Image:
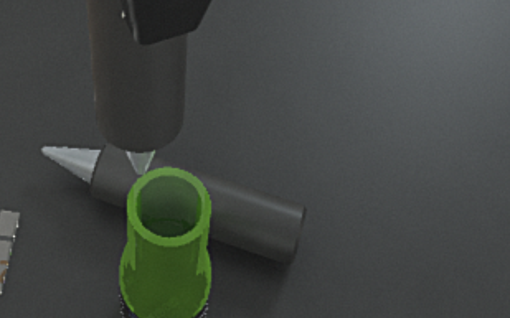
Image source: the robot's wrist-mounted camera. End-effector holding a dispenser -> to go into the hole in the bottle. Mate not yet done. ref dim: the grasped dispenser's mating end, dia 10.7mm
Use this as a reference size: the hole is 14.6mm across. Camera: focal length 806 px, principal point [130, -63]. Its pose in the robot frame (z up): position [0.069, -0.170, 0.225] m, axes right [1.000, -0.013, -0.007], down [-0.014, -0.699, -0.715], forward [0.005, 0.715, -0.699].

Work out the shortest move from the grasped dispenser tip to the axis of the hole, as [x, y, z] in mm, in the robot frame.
[6.2, 0.2, 0.0]
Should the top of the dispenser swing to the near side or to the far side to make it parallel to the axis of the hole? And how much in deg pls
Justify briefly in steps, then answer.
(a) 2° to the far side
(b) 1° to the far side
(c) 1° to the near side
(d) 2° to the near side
Leading end at [141, 170]
30 mm back along its center line: [139, 79]
If it were straight, that would be at [141, 84]
The difference has a component of 5.0 px to the far side
At about 4.61 px/mm, that's 5.0 / 4.61 = 1.1 mm
Its top leans asin(1.1 / 30) = 2° that way, so its leading end points to the near side
So: d
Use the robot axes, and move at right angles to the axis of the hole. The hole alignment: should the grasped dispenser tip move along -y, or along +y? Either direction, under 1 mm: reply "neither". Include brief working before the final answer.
Move right ≈ 6.1 mm, along [1.00, -0.06, 0.00]
Move to the far side ≈ 0.6 mm, along [0.06, 1.00, 0.00]
y: 6.1 × -0.06 + 0.6 × 1.0 = 0.2 mm
So: neither
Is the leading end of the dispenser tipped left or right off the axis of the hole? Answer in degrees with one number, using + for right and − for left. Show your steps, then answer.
Leading end at [141, 170]
30 mm back along its center line: [139, 79]
If it were straight, that would be at [141, 84]
The difference has a component of 2.4 px left
At about 5.58 px/mm, that's 2.4 / 5.58 = 0.4 mm
Its top leans asin(0.4 / 30) = 1° that way, so its leading end points right
So: 1
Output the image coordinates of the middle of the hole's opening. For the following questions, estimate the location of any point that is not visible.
[169, 205]
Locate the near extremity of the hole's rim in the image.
[168, 237]
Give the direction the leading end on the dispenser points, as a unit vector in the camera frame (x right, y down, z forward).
[0.02, 0.74, 0.67]
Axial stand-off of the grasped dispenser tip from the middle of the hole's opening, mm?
15.6 mm
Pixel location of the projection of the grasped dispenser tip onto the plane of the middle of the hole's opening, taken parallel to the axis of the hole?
[140, 206]
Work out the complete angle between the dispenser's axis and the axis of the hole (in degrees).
2
